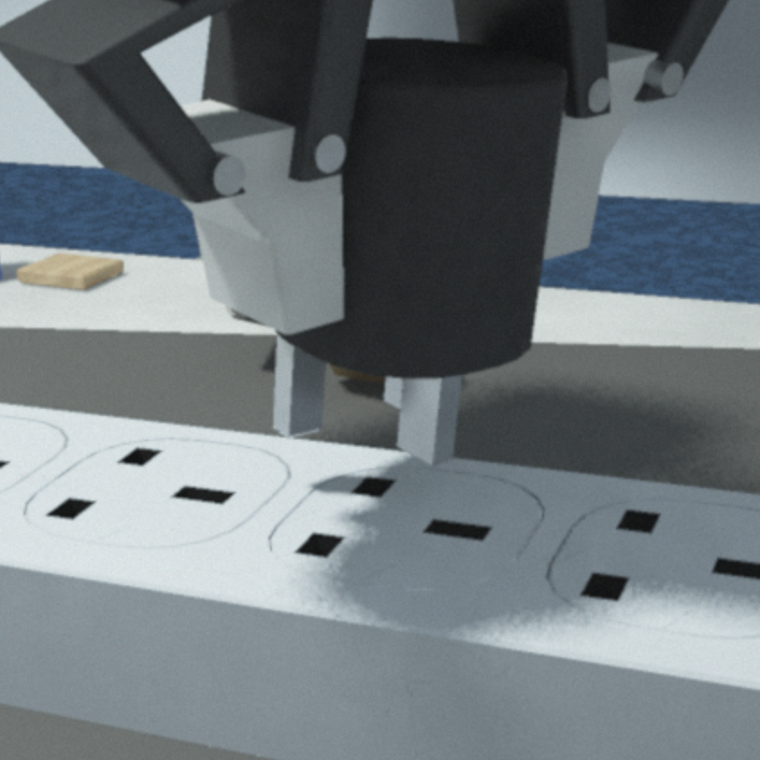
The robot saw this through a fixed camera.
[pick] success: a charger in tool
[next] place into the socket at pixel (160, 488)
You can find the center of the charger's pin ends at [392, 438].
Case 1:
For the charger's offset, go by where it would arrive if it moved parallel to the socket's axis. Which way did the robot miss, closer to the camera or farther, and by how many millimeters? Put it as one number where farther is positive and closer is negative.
-2 mm

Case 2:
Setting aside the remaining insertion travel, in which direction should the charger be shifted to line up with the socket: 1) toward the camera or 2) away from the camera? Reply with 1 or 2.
2

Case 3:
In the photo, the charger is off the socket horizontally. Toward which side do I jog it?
The left side

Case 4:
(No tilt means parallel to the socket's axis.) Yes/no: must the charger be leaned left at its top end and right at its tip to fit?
yes

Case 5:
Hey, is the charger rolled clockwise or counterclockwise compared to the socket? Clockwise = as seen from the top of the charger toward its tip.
clockwise

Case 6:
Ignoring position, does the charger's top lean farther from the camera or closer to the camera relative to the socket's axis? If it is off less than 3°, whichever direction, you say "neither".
neither

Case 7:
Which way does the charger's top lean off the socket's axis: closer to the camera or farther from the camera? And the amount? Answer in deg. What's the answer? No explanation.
2.2° closer

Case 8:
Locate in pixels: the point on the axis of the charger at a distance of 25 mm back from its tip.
[406, 278]

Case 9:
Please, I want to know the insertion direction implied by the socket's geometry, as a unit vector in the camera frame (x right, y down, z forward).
[0.03, 0.88, 0.47]

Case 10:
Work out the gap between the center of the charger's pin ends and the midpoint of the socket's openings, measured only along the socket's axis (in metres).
0.007

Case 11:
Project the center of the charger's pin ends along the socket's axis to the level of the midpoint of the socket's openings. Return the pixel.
[392, 482]

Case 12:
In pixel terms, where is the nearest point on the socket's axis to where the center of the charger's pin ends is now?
[156, 444]

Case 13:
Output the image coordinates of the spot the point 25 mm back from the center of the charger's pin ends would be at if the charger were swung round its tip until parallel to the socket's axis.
[390, 276]
